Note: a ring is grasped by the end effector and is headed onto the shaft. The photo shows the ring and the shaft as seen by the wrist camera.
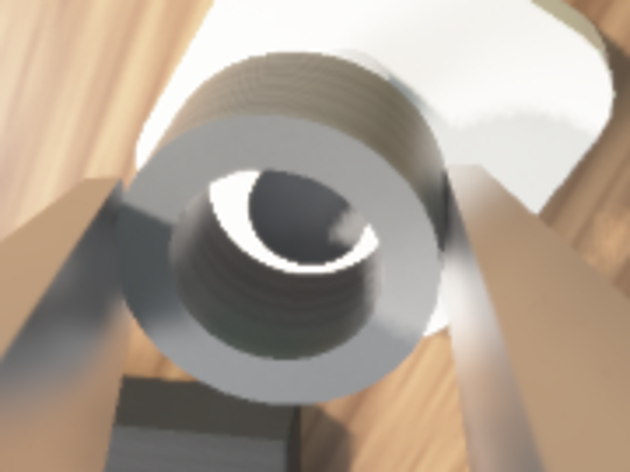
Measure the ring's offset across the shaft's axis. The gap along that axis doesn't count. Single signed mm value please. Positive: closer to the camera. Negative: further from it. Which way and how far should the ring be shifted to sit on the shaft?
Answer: -3.1
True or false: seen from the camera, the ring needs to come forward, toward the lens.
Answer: False
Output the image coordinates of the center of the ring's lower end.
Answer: x=303, y=189
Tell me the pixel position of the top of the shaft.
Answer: x=307, y=212
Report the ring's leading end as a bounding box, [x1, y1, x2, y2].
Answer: [160, 50, 448, 314]
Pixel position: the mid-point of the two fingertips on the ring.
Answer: x=287, y=226
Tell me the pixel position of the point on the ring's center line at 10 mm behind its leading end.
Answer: x=288, y=232
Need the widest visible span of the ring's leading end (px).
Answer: 291
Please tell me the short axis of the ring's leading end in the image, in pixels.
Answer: 259
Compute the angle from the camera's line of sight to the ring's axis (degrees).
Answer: 27
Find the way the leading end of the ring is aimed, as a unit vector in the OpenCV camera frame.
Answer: [0.10, -0.49, 0.87]
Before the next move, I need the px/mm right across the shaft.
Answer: 9.3
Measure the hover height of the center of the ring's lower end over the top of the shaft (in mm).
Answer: 1.3
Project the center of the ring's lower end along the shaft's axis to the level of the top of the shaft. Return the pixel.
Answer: x=304, y=184
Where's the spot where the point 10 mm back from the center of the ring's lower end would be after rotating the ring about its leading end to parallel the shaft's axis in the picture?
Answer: x=287, y=232
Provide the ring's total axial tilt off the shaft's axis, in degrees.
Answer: 0
